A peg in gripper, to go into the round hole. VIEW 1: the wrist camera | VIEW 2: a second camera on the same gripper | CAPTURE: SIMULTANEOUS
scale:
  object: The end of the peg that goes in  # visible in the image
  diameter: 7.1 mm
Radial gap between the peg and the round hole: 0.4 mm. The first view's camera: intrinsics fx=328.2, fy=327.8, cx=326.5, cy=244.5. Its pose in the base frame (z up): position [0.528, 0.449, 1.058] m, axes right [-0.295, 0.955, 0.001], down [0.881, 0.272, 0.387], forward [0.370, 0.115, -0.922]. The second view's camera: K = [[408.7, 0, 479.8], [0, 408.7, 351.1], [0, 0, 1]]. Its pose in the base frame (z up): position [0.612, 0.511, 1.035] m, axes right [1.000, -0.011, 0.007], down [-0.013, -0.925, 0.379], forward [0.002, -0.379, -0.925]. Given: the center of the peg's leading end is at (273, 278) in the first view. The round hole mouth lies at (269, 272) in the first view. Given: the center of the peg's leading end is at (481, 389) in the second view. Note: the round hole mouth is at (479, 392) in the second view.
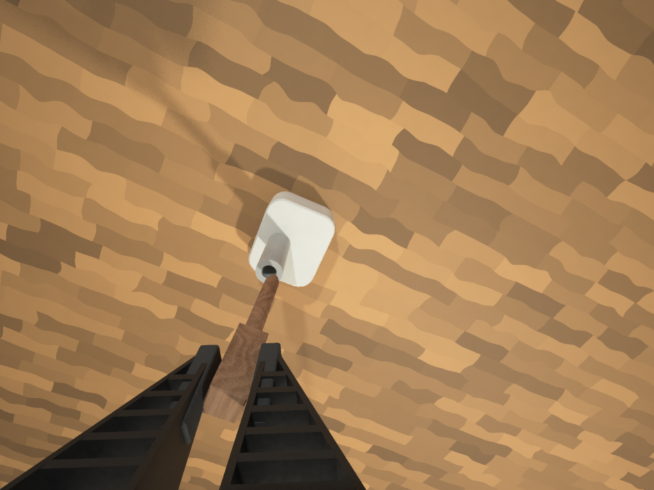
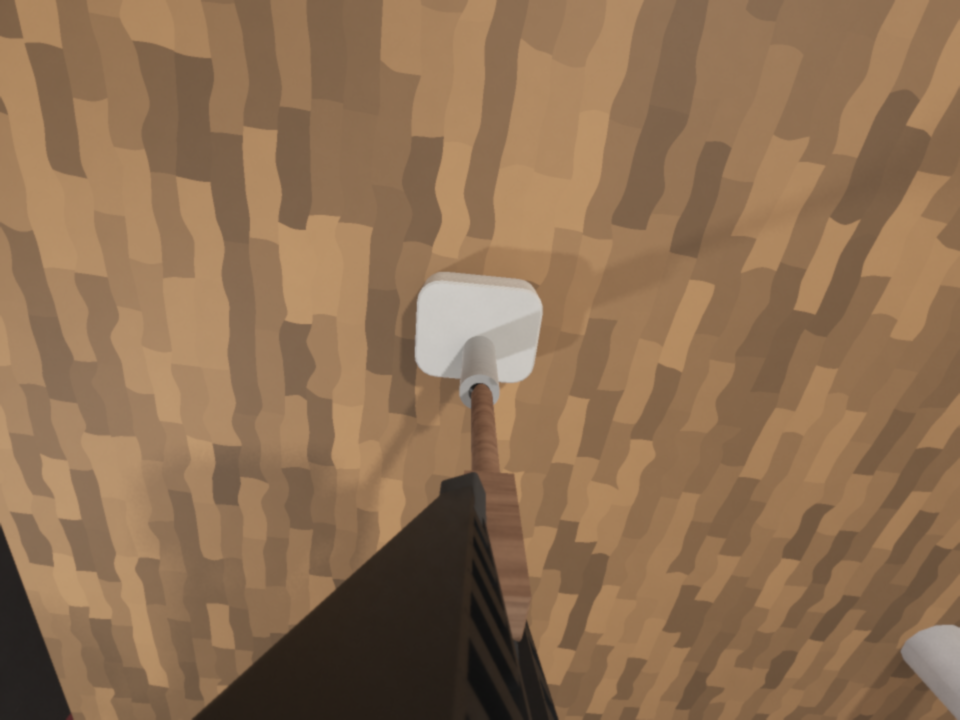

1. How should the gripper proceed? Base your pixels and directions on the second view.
Tilt the peg's tail end 2° to the near side, pivoting on its tip. Shift the peg 1 mm left and 3 mm to the far side. Then push it straight in.
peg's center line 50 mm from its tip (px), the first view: (247, 343)
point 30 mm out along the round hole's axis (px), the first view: (257, 304)
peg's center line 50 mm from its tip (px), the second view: (486, 498)
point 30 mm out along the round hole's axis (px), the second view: (480, 442)
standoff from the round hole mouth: 4 mm
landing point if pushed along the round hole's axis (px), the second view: (481, 384)
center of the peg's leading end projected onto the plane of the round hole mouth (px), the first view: (274, 274)
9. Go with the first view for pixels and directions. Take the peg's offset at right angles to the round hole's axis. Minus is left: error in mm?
3 mm
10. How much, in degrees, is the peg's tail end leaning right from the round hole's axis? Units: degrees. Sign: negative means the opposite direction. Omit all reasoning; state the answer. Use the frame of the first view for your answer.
-2
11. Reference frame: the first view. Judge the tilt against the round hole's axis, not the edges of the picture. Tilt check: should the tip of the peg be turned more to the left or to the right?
left
